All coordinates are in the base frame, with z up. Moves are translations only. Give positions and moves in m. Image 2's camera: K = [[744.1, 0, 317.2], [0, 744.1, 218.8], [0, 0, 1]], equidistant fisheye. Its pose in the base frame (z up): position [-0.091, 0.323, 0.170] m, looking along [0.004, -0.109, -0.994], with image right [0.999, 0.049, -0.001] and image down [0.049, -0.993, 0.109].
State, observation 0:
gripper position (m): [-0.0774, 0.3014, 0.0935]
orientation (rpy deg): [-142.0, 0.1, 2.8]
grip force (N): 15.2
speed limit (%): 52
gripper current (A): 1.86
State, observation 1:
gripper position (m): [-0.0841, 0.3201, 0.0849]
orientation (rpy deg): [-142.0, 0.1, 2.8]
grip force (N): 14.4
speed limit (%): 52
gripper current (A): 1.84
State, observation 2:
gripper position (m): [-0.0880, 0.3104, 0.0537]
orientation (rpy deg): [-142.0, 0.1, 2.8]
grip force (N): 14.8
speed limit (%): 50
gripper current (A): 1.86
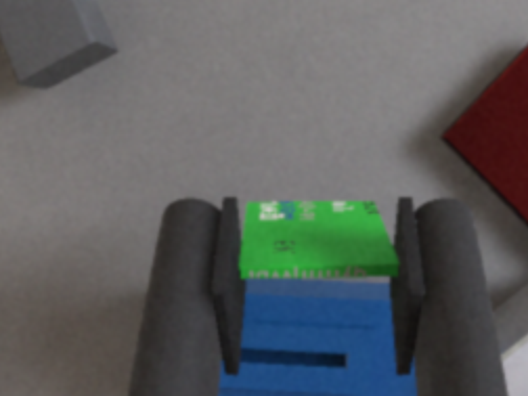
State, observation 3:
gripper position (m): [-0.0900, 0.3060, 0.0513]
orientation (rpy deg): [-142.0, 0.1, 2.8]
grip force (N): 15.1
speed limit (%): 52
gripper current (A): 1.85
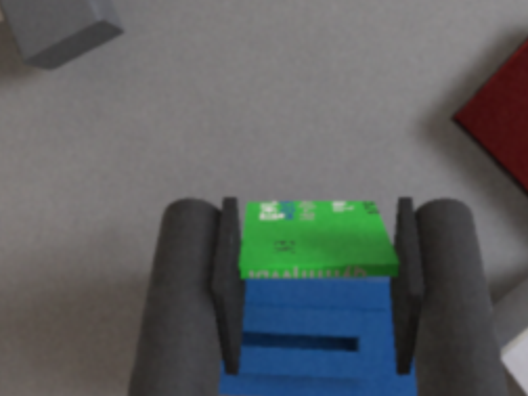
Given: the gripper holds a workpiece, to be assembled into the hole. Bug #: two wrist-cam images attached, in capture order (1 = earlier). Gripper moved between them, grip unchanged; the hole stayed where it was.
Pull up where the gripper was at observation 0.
[-0.0774, 0.3014, 0.0935]
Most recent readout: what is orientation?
[-142.0, 0.1, 2.8]
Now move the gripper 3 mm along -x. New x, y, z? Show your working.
Now at [-0.0900, 0.3060, 0.0513]
Move by [-0.0030, 0.0000, 0.0000]
x: -0.0900 - 0.0030 = -0.0930
y: 0.3060 + 0.0000 = 0.3060
z: 0.0513 + 0.0000 = 0.0513
Answer: [-0.0930, 0.3060, 0.0513]
